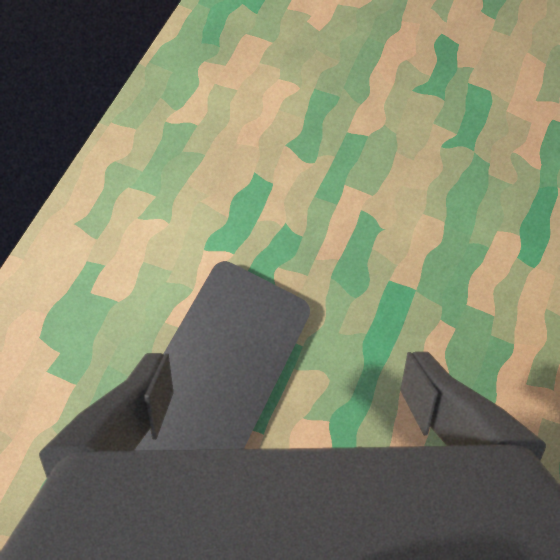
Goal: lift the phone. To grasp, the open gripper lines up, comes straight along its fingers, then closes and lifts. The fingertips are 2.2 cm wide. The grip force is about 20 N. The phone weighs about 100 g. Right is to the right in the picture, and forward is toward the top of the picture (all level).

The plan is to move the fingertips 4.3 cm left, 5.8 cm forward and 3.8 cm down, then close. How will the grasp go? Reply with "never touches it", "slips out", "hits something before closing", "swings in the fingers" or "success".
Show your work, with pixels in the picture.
Open fingertips: (122, 269) and (302, 270)
Their height above the table: 5.5 cm
Way in: clear.
Between the pads: nothing. They close 6.8 cm to the side of it.
Answer: never touches it

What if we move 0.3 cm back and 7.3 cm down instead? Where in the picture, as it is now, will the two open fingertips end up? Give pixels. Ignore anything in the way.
(201, 372) and (361, 371)

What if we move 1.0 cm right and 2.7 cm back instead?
(191, 436) and (430, 433)

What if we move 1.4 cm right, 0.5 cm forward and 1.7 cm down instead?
(209, 361) and (417, 360)

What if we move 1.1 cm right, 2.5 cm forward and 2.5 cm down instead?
(208, 323) and (402, 323)

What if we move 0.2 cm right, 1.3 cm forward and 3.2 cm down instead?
(192, 346) and (383, 345)

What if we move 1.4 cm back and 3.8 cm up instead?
(138, 421) and (447, 417)

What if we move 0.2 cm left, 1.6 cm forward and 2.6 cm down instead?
(182, 339) and (378, 339)

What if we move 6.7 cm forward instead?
(180, 233) and (393, 235)
